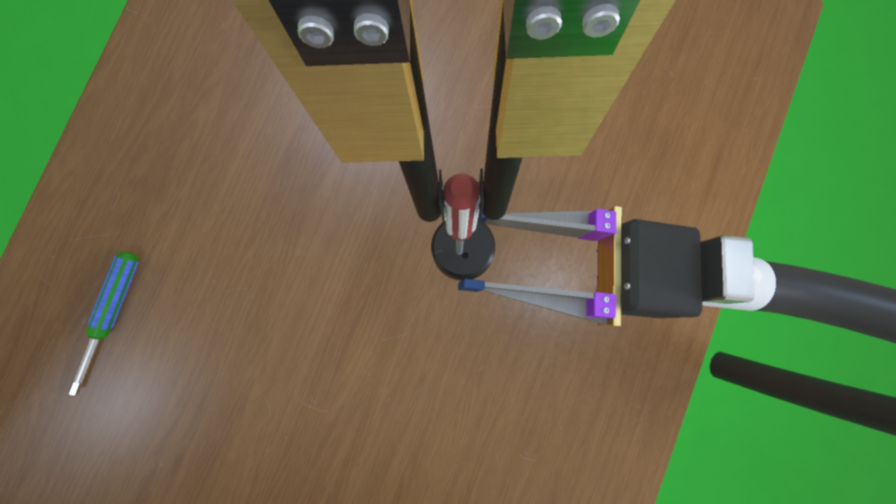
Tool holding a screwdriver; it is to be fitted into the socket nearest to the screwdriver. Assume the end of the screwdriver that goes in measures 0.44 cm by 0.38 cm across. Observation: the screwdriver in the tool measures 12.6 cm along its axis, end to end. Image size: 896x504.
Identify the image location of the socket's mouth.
[465, 255]

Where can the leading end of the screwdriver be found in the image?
[459, 251]

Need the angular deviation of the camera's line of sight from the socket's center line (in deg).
11

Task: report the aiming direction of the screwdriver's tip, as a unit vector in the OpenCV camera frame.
[0.01, 0.18, 0.98]

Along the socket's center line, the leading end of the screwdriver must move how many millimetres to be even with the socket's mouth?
Hard to tell when looking along the axis: probably 0 to 26 mm. A side view would help.

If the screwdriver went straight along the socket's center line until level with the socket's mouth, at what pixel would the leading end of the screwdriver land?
[459, 254]

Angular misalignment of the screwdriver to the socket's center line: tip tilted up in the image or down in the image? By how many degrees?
1 degree up

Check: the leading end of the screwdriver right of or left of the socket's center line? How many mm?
4.2 mm left

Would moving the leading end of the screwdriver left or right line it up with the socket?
right

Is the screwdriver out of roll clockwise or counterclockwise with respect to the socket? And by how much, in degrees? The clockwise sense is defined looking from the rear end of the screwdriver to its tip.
Can't tell exactly from this view: probably between 6 degrees clockwise and 32 degrees counterclockwise. A closer look or another angle would help.

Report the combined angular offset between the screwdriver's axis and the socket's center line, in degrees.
1
